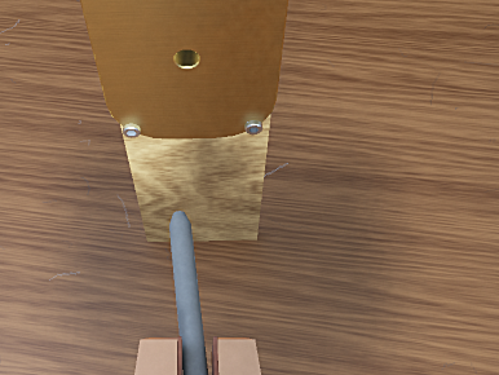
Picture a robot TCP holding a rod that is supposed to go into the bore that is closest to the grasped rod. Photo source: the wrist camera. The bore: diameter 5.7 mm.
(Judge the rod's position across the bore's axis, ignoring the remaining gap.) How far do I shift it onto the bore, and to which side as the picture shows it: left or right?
2 mm to the right
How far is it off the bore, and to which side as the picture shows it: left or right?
2 mm to the left
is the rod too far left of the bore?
yes
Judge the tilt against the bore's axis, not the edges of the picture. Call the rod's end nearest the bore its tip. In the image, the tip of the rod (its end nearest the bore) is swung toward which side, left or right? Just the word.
left
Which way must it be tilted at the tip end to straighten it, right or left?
right
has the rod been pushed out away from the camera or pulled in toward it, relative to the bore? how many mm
pushed out away from the camera, 8 mm
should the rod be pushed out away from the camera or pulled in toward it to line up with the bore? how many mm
pulled in toward the camera, 8 mm
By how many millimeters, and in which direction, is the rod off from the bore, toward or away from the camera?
8 mm away from the camera
